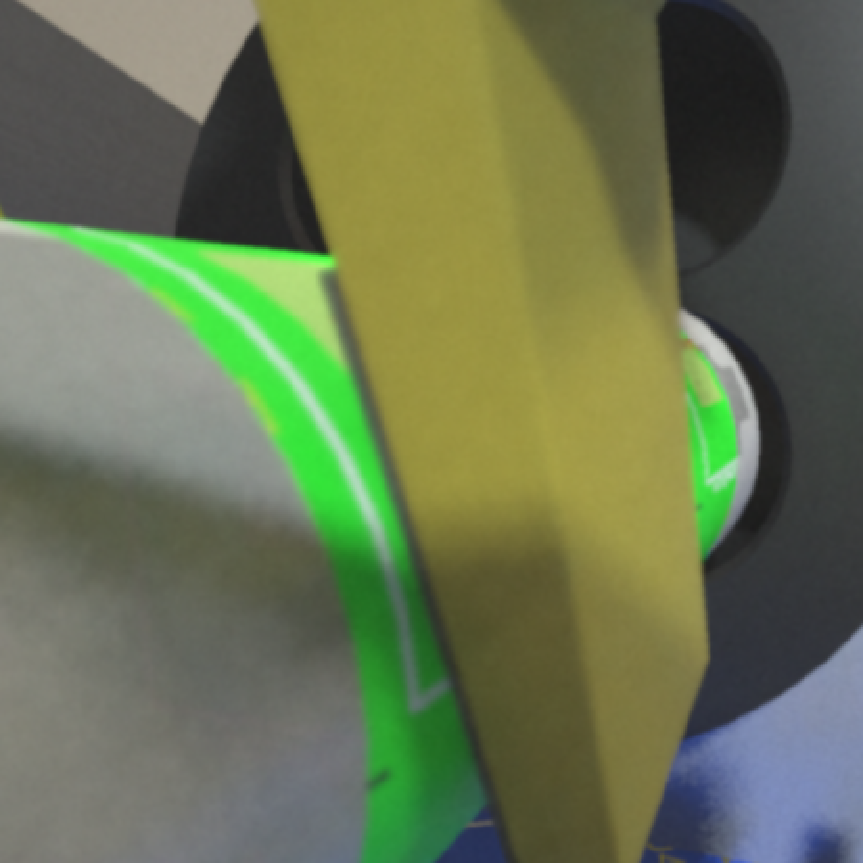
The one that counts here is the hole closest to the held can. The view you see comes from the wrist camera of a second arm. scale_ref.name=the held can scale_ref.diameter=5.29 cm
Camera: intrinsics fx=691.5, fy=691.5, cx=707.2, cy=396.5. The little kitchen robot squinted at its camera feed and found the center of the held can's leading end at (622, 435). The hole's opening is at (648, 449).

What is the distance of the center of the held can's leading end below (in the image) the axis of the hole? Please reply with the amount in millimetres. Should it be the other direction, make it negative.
-4.1

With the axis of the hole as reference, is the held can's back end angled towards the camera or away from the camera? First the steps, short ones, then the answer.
Leading end at (622, 435)
50 mm back along its center line: (453, 499)
If it were straight, that would be at (458, 473)
The difference has a component of 12.3 px away from the camera
At about 7.3 px/mm, that's 12.3 / 7.3 = 1.7 mm
Its back end leans asin(1.7 / 50) = 2° that way, so its leading end points towards the camera
Final answer: Away

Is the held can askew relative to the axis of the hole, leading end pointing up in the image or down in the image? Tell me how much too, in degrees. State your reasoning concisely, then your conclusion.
Leading end at (622, 435)
50 mm back along its center line: (453, 499)
If it were straight, that would be at (458, 473)
The difference has a component of 24.0 px down in the image
At about 8.49 px/mm, that's 24.0 / 8.49 = 2.8 mm
Its back end leans asin(2.8 / 50) = 3° that way, so its leading end points up in the image
Final answer: Up, 3°

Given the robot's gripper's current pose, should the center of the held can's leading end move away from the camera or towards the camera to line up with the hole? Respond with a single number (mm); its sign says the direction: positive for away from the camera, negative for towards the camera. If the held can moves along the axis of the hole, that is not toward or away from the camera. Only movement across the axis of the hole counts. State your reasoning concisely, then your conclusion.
Leading end at (622, 435), hole at (648, 449)
Gap along the axis ≈ 22.0 mm
Pushed straight in, it lands at (661, 426)
Its miss has a component of 18.8 px towards the camera
Scale that way ≈ 4.3 px/mm
Offset = 18.8 / 4.3 = 4.4 mm
Final answer: +4.4
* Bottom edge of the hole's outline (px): (683, 581)
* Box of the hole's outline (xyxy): [528, 314, 781, 583]
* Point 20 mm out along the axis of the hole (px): (611, 461)
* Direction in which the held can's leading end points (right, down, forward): [0.28, -0.10, 0.95]
